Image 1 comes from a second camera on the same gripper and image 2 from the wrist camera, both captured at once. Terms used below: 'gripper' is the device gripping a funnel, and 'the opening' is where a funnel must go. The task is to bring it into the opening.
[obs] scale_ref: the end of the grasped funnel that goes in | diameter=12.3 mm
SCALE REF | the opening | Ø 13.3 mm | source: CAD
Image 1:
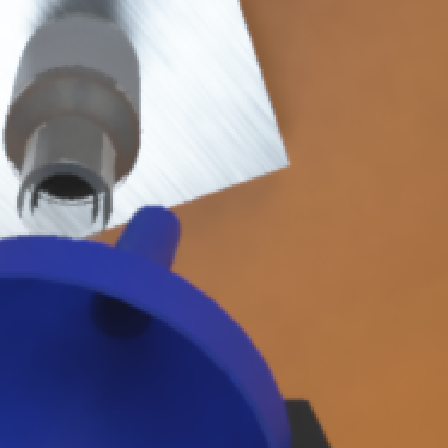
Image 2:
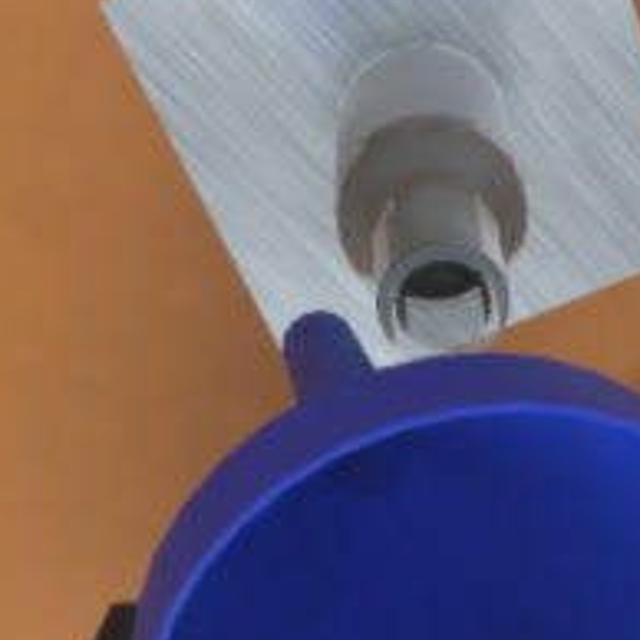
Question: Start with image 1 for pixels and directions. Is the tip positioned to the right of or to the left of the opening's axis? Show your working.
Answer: Tip at (154, 229), opening at (64, 205)
Gap along the axis ≈ 10.3 mm
Pushed straight in, it lands at (153, 205)
Its miss has a component of 89.3 px to the right
Scale that way ≈ 5.25 px/mm
Offset = 89.3 / 5.25 = 17.0 mm
So: Right
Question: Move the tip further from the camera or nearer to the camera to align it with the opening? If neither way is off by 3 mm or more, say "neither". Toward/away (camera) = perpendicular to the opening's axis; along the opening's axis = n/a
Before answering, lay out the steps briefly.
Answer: Image 1: tip at (154, 229), opening at (64, 205)
Image 2: tip at (318, 345), opening at (443, 306)
Let g be the gap along the axis, d the offset away from image 1's camera, and s the offset to the right in image 1
s ≈ 17.0 mm
In image 1 it looks 2.4 mm out along the axis: 0.42 g + 0.9 d - 0.08 s = 2.4
In image 2 it looks 3.0 mm out along the axis: 0.41 g - 0.91 d - 0.11 s = 3.0
Solving: g = 10.4 mm, d = -0.7 mm
So: neither
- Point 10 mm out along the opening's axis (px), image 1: (62, 228)
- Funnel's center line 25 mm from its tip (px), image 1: (127, 292)
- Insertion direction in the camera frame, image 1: [0.05, -0.57, 0.82]
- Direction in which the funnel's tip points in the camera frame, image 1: [0.25, -0.55, 0.80]
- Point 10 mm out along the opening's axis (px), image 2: (447, 337)
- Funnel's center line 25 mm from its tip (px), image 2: (357, 433)
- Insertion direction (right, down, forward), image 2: [-0.05, -0.57, 0.82]
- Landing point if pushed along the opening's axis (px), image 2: (319, 312)
